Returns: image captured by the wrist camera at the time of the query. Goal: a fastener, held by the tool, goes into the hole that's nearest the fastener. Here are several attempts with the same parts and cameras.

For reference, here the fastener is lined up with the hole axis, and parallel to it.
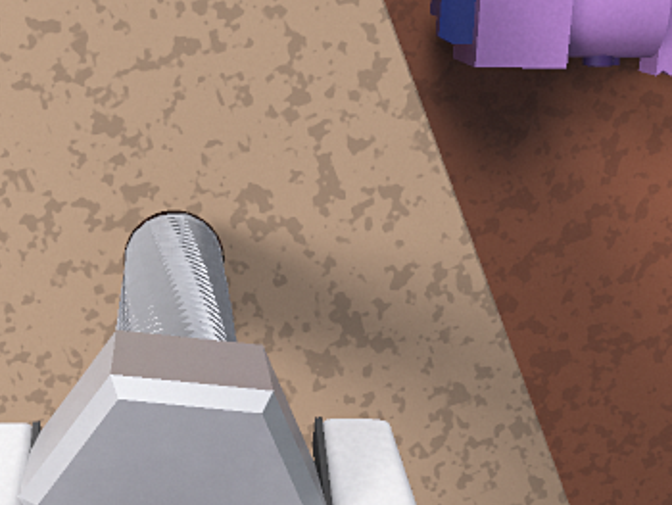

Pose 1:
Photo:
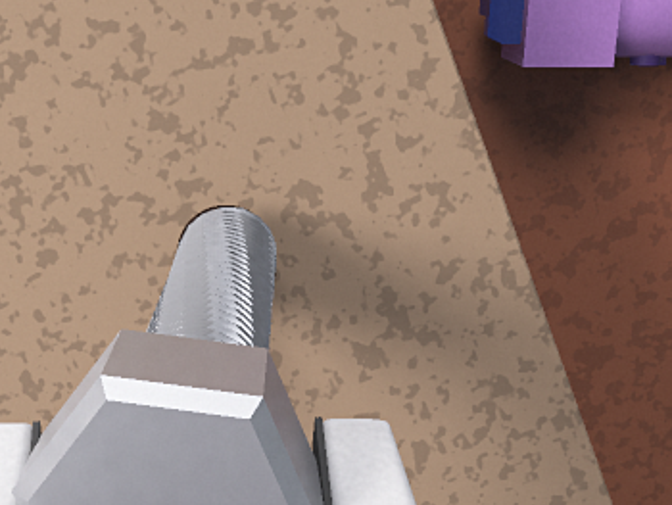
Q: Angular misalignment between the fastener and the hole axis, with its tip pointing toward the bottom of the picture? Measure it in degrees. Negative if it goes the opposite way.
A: -1

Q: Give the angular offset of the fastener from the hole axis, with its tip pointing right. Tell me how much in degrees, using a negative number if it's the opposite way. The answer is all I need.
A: 4

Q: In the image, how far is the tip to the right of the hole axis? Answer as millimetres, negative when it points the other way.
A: 0.4
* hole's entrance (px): (225, 253)
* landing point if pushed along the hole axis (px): (228, 243)
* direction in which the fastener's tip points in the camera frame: [0.08, -0.35, 0.93]

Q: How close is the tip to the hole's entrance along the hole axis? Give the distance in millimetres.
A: Can't tell exactly when looking along the axis: roughly 0 to 11 mm. A look from the side would settle it.

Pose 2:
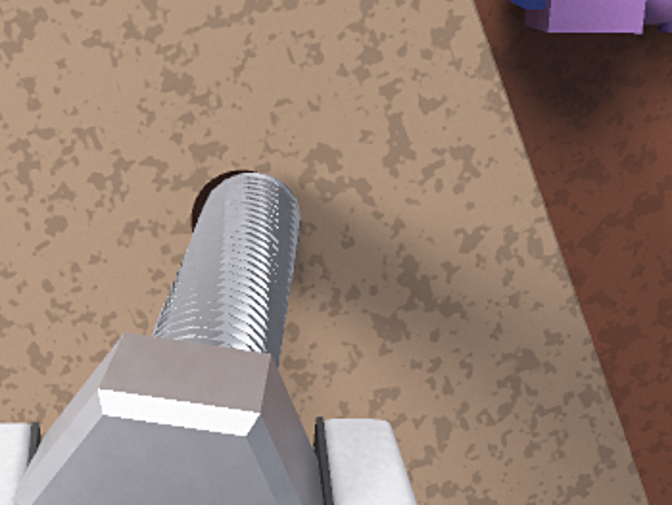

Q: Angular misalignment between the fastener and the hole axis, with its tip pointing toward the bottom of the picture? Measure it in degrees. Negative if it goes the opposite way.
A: -5

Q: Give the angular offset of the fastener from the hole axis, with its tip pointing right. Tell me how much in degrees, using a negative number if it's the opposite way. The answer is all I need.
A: 6

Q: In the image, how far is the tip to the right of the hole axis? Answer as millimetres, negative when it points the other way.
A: 1.7
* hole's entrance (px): (241, 220)
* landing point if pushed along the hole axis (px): (252, 216)
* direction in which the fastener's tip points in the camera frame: [0.12, -0.41, 0.90]

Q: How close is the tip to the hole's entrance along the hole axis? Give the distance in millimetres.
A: Can't tell exactly when looking along the axis: roughly 0 to 5 mm. A look from the side would settle it.

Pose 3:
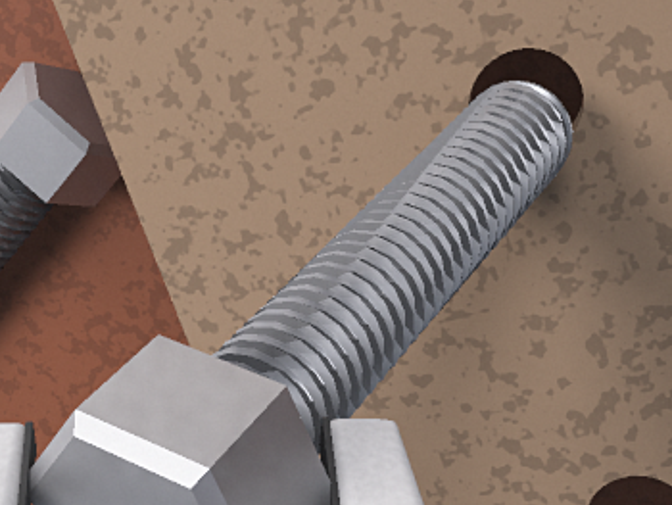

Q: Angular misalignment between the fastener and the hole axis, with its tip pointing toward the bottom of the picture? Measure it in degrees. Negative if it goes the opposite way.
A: -10

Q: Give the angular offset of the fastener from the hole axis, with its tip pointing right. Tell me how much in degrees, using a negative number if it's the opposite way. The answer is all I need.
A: 18

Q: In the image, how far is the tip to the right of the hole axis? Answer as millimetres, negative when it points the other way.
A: -0.1
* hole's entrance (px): (525, 104)
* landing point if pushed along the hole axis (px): (522, 121)
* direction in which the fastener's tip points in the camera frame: [0.54, -0.54, 0.65]

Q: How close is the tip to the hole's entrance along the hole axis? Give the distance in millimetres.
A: Can't tell exactly when looking along the axis: roughly 0 to 8 mm. A look from the side would settle it.
